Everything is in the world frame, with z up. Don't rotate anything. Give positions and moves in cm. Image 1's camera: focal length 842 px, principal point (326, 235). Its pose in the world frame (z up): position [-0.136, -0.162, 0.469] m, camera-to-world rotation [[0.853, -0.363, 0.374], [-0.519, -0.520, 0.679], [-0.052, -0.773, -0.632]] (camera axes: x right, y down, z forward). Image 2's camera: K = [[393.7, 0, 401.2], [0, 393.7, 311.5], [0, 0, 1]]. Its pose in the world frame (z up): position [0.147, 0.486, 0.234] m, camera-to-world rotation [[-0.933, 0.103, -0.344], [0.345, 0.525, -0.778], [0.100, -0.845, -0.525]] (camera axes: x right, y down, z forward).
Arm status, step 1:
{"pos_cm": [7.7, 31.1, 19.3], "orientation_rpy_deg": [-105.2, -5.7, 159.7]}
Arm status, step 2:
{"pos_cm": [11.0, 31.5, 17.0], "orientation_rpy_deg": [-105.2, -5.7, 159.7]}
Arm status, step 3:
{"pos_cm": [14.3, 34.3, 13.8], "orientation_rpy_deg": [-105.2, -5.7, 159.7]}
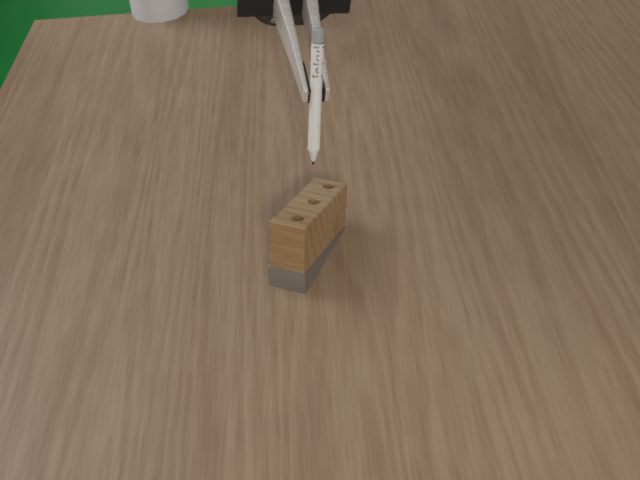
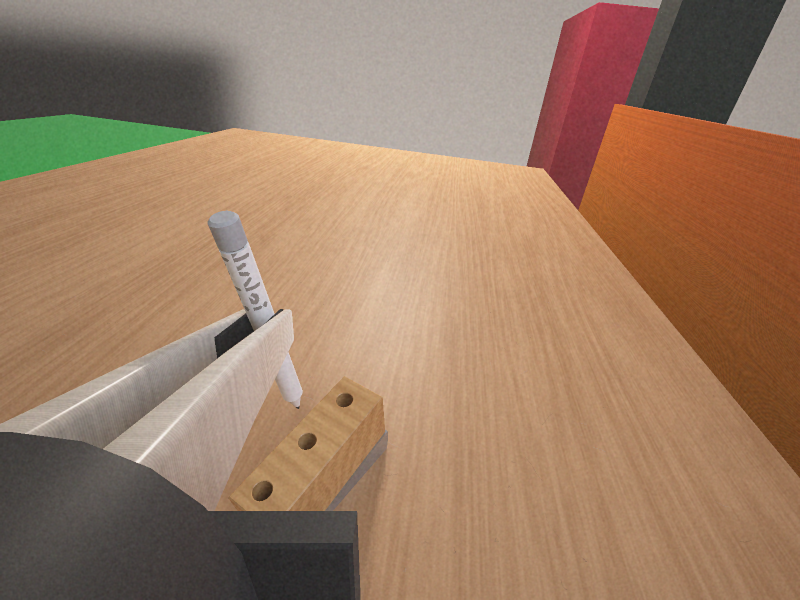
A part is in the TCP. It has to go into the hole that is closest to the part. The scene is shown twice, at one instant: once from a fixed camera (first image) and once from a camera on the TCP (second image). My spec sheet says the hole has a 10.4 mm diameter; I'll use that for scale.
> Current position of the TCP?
[14.3, 34.3, 13.8]
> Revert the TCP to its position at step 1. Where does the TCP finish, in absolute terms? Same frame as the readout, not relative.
[7.7, 31.1, 19.3]
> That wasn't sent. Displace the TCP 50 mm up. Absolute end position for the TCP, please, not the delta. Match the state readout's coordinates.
[14.3, 34.3, 18.8]
